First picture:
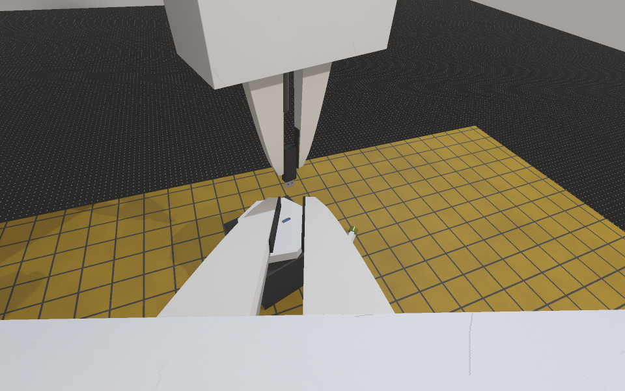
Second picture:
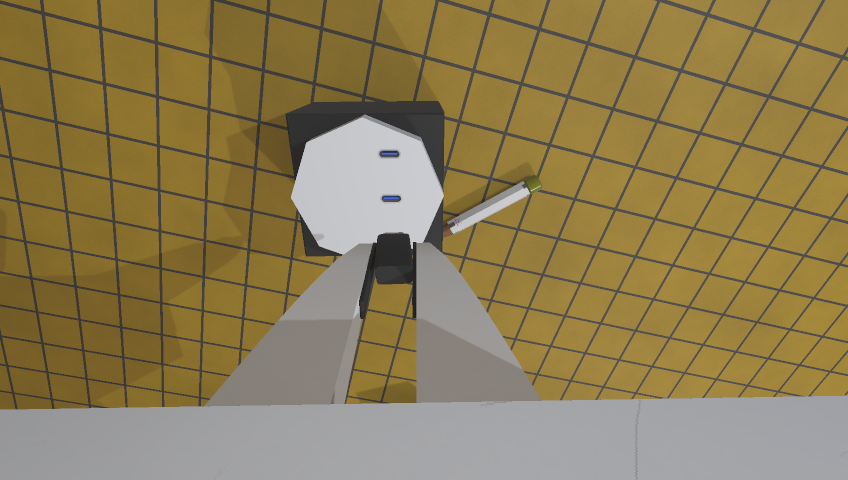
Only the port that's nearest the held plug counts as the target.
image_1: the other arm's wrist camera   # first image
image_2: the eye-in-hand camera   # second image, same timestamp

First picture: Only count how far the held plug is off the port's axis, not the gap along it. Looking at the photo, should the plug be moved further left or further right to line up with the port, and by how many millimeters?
Further left, 3.0 mm
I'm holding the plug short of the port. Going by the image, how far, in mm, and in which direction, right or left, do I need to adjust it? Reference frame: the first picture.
3.0 mm, left
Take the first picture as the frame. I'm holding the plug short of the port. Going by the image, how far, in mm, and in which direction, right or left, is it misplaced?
3.0 mm, right
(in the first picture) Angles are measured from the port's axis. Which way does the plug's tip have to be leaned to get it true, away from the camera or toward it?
Away
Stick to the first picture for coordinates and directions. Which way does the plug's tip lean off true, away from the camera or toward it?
Toward
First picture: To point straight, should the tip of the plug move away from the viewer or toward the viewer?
away
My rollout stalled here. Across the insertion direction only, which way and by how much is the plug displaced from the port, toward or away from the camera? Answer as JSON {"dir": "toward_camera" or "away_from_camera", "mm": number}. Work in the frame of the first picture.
{"dir": "away_from_camera", "mm": 1.2}
